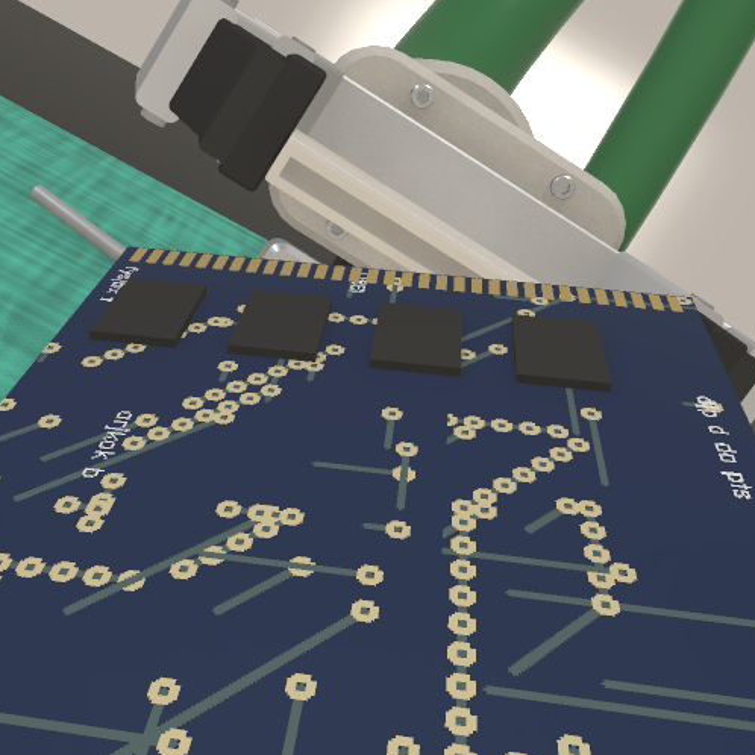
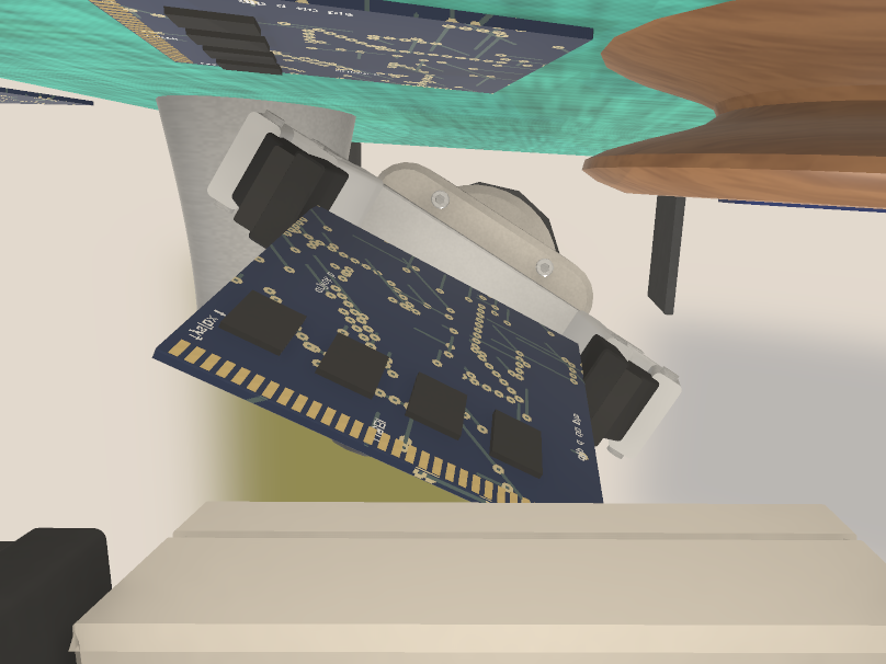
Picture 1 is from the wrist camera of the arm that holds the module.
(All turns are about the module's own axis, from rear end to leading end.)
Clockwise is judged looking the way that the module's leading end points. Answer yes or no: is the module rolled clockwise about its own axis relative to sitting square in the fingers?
Yes
